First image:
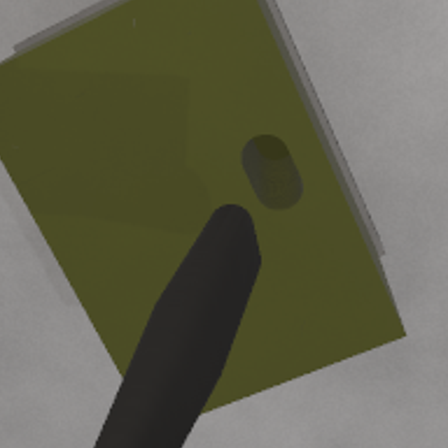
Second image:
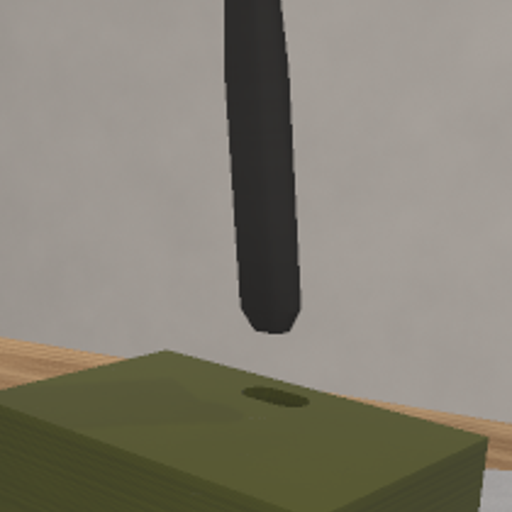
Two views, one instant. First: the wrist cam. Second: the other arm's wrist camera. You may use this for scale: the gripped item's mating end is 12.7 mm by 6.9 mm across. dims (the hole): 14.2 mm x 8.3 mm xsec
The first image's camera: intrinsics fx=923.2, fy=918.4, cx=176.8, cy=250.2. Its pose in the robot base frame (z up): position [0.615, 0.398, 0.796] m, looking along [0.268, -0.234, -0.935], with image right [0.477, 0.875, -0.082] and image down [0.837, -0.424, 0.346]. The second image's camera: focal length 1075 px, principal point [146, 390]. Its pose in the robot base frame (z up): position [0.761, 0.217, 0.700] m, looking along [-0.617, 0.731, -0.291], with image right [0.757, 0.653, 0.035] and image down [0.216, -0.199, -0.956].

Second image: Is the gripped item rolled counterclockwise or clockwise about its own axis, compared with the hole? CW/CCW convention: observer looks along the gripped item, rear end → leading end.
Clockwise
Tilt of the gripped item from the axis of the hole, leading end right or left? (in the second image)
Right
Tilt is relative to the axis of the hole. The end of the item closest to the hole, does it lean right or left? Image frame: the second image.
It leans right.
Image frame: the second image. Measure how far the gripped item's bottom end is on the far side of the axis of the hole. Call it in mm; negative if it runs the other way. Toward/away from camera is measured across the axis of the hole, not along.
-8.3
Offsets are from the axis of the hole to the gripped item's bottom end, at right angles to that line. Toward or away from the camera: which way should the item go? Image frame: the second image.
Away from the camera
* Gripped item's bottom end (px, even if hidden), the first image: [238, 235]
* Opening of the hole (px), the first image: [272, 173]
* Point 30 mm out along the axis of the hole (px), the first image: [275, 229]
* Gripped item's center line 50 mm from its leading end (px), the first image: [178, 359]
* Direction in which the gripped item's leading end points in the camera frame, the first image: [0.19, -0.29, 0.94]
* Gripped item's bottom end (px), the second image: [271, 329]
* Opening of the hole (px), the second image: [275, 396]
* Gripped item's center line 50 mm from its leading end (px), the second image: [253, 34]
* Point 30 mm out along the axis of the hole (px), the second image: [287, 237]
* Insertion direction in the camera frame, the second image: [-0.04, 0.96, 0.29]
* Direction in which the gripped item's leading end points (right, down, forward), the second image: [0.09, 0.96, 0.28]
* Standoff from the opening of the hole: 14.8 mm
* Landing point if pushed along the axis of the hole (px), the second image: [266, 409]
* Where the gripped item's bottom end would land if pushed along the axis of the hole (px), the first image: [240, 208]
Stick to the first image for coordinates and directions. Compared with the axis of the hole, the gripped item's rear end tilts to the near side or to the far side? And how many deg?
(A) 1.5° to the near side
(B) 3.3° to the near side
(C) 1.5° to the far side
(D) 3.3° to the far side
B
